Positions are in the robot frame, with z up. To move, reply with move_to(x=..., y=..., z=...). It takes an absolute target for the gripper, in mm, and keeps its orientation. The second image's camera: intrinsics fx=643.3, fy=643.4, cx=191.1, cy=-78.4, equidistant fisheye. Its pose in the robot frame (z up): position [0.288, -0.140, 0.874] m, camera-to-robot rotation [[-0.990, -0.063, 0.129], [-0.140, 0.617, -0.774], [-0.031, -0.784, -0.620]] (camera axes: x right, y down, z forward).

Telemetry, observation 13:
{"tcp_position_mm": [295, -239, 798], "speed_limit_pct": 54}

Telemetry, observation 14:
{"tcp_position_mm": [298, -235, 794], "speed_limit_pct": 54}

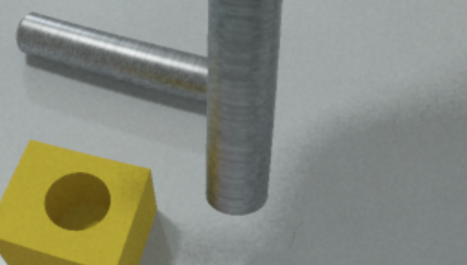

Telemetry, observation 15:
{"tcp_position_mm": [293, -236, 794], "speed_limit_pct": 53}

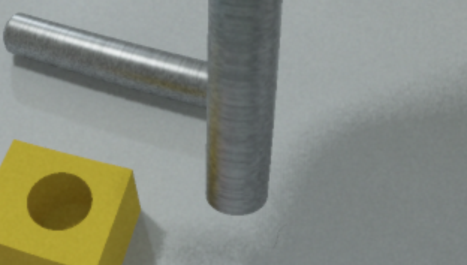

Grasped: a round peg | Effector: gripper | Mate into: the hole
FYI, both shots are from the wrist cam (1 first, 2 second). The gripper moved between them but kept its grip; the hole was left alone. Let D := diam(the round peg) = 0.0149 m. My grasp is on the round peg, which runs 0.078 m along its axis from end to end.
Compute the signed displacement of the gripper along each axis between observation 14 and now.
[-5, -1, 0]
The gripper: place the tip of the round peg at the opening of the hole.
move_to(x=337, y=-232, z=789)
